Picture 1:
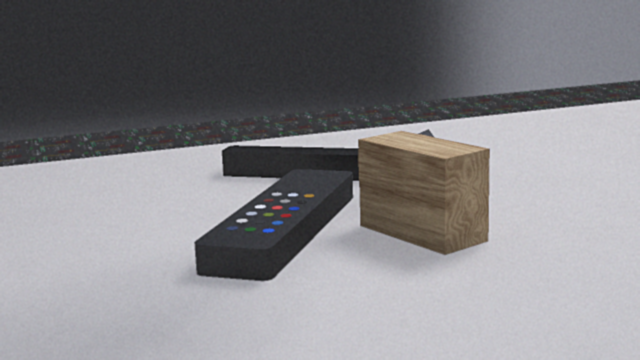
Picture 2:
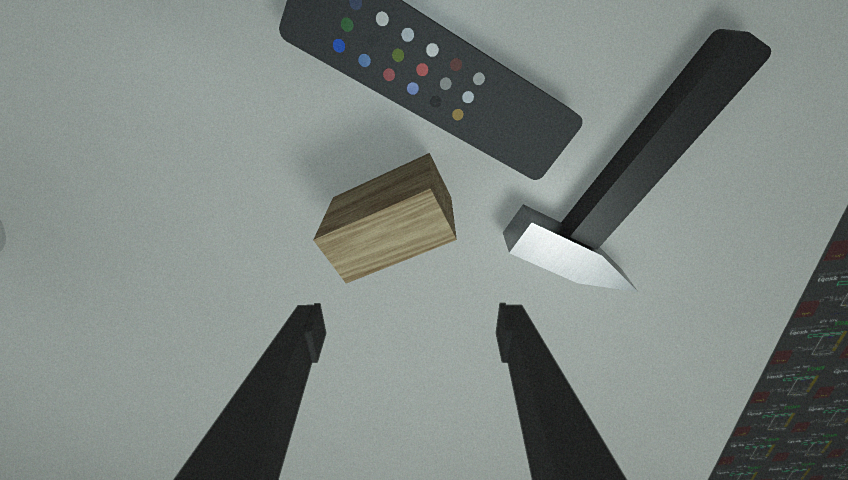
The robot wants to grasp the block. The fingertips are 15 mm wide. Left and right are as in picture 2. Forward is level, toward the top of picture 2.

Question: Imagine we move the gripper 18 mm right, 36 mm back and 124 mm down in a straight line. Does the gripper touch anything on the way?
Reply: Yes.
